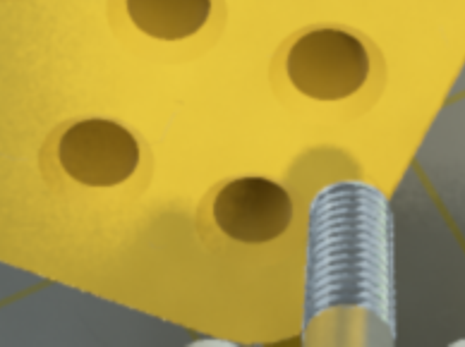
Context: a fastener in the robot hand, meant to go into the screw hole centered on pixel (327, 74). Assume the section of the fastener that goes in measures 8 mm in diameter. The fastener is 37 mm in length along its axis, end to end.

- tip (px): (350,211)
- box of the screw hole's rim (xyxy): [286, 38, 369, 110]
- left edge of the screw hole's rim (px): (286,75)
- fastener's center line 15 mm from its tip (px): (348,321)
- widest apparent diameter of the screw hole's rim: 84 px
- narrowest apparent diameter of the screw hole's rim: 72 px
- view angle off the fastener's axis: 37°
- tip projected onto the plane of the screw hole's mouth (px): (348,136)
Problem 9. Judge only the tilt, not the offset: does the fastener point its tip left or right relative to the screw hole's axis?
right
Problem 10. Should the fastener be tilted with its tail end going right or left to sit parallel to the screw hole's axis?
right
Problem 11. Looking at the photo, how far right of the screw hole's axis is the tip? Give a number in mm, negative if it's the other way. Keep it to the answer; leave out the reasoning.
+2.0
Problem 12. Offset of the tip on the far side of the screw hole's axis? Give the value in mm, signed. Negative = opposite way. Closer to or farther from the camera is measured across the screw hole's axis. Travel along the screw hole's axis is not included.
+7.5
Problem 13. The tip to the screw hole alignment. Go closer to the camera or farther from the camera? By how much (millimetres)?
closer, 7.5 mm
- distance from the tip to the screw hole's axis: 7.7 mm
